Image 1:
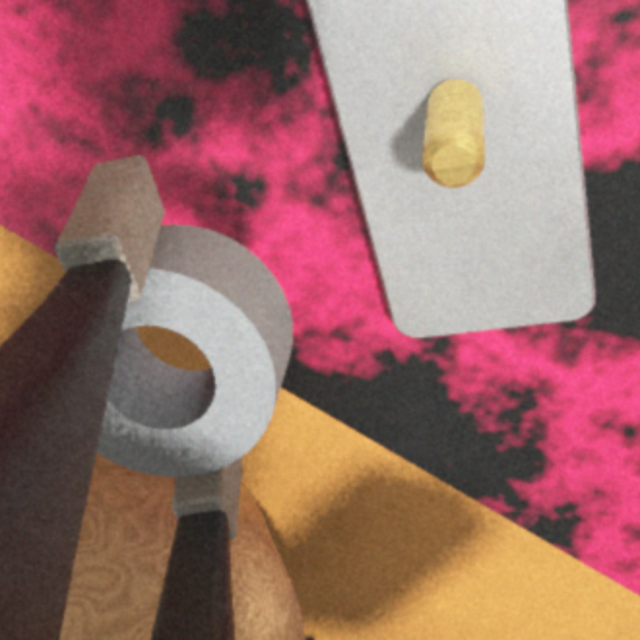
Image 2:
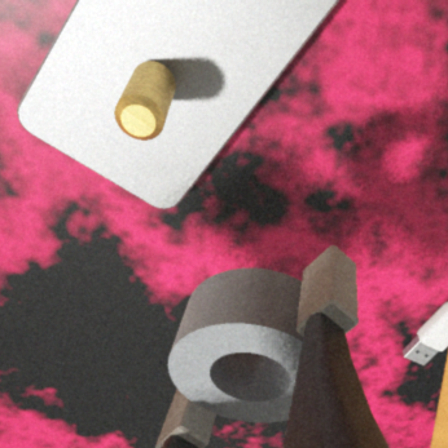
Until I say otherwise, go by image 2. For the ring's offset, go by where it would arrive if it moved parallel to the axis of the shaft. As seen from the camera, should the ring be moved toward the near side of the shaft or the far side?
near
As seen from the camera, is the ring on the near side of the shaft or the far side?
far
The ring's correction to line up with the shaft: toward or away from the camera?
Toward
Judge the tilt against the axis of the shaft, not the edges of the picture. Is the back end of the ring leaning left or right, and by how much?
Left, 8°
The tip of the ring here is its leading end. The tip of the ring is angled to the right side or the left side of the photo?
It is angled to the right side.
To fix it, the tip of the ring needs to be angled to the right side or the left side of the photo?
It needs to be angled to the left side.
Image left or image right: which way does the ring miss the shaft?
Image right
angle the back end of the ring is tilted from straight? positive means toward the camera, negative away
-7°
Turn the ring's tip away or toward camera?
away
